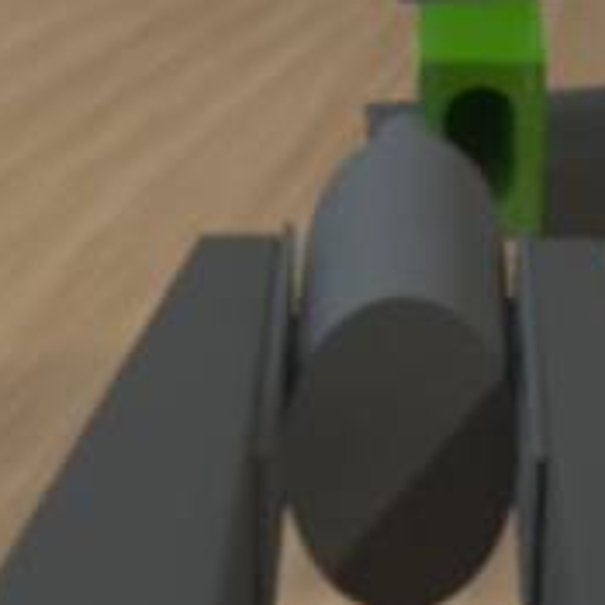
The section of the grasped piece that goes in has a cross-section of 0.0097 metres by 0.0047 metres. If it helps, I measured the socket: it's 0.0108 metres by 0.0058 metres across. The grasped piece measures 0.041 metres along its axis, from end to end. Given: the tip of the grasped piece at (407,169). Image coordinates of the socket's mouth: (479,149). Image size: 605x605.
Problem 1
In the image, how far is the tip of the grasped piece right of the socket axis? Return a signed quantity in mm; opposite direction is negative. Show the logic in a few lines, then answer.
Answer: Tip at (407,169), socket at (479,149)
Gap along the axis ≈ 3.7 mm
Pushed straight in, it lands at (407,148)
Its miss has a component of 71.8 px left
Scale that way ≈ 12.9 px/mm
Offset = 71.8 / 12.9 = 5.6 mm
So: -5.6
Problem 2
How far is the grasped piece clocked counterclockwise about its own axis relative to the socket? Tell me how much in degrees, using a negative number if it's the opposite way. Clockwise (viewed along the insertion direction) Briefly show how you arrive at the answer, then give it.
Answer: Across its tip, its midline runs from (377,168) to (436,170)
Matched to the socket, that would run from (377,168) to (436,170)
So it's rolled about 0°
So: 0
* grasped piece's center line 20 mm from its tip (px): (404,295)
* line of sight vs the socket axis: 25°
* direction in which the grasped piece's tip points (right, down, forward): [-0.02, -0.40, 0.92]
